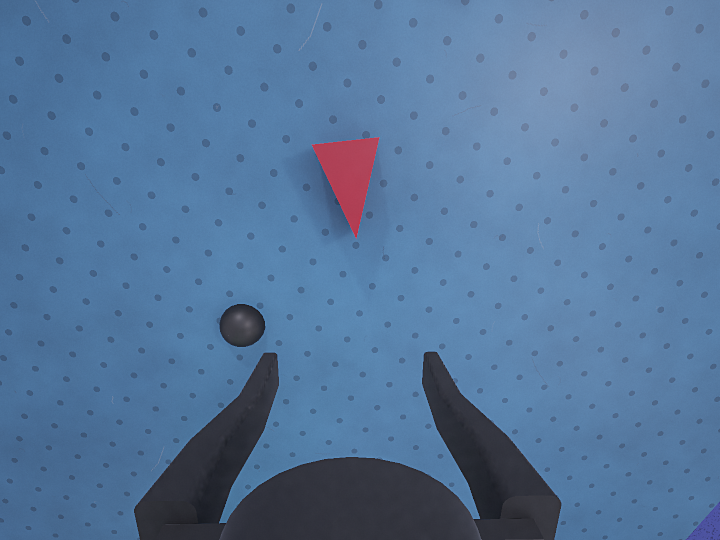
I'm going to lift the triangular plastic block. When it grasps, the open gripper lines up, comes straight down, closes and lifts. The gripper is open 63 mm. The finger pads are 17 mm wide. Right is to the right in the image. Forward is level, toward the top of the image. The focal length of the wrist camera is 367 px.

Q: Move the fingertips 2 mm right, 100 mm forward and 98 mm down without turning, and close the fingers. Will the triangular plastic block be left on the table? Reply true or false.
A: false

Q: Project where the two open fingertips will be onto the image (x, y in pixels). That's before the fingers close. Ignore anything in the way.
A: [301, 138] and [403, 139]

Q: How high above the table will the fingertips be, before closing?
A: 6 mm
